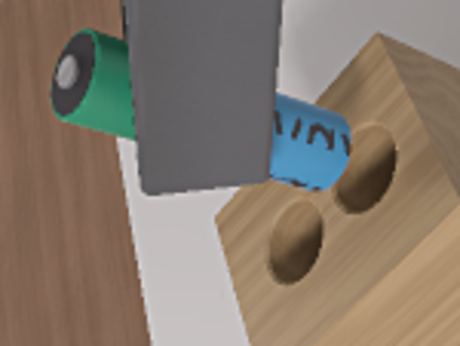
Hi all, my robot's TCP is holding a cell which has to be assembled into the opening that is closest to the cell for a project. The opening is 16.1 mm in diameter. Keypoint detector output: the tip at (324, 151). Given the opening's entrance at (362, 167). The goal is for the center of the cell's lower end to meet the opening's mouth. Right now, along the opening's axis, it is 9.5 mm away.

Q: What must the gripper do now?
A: It's lined up and straight, so slide it straight in.
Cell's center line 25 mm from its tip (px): (208, 115)
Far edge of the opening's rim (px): (336, 158)
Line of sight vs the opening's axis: 50 degrees
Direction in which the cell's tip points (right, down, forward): [0.81, 0.23, 0.55]
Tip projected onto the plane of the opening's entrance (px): (364, 165)
